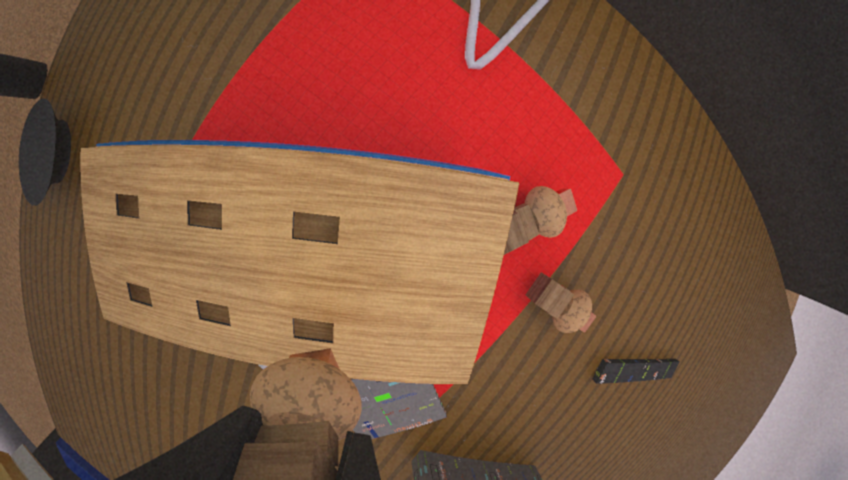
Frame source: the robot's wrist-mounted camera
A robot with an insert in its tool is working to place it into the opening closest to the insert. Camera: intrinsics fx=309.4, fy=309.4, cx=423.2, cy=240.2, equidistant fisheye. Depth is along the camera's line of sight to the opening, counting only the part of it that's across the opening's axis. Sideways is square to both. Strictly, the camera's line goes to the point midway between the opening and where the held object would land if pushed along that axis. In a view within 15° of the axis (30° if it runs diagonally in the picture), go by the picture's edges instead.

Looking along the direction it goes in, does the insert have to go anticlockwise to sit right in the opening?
No
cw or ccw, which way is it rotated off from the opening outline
ccw
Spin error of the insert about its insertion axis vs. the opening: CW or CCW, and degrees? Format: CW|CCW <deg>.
CCW 20
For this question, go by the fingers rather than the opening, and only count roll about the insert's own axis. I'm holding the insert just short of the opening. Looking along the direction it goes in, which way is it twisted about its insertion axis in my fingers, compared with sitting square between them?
Counterclockwise
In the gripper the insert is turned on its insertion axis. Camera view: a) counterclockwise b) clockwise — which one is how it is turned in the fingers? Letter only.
a
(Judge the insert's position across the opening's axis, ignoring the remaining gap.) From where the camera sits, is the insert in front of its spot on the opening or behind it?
behind
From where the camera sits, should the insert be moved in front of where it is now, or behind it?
in front
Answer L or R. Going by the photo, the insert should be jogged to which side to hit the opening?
L
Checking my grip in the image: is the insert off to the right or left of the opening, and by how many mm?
Right, 4.0 mm
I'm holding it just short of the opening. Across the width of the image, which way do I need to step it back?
To the left.
